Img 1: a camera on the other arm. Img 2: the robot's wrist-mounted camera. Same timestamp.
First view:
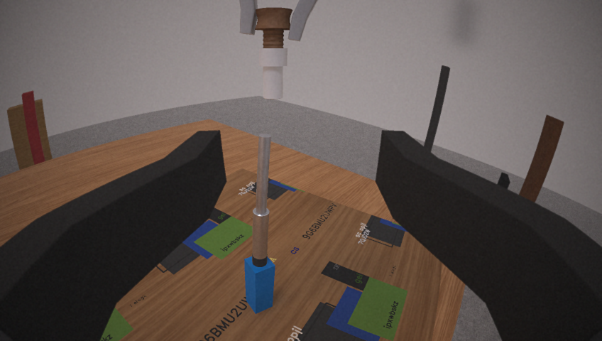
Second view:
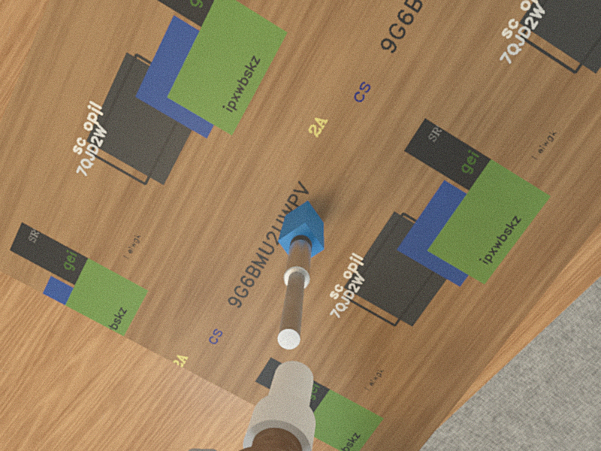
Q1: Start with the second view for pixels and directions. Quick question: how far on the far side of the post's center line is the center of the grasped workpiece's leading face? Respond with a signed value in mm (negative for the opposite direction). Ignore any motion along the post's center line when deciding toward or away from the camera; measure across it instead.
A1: -1.0
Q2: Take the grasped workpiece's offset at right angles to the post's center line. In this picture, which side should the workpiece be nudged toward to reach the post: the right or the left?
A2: It should be nudged toward the left.
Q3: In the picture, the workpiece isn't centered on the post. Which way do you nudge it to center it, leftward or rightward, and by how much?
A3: Leftward, 3.4 mm
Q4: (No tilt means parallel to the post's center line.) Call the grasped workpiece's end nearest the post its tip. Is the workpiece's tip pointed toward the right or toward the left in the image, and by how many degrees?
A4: Toward the right, 4.8°
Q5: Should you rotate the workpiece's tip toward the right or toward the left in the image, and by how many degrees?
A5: Toward the left, 4.8°
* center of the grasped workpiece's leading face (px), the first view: (273, 97)
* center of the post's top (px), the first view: (265, 135)
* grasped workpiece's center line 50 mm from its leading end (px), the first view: (273, 24)
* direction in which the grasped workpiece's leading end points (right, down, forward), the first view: [-0.02, 0.90, 0.43]
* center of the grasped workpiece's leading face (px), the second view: (294, 377)
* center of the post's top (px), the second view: (288, 339)
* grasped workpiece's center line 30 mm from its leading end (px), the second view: (279, 440)
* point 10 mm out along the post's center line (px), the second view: (287, 352)
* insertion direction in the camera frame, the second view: [0.04, -0.26, 0.96]
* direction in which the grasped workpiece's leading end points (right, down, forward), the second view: [0.12, -0.27, 0.95]
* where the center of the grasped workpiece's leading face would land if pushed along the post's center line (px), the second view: (297, 337)
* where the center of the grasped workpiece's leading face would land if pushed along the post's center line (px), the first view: (270, 135)
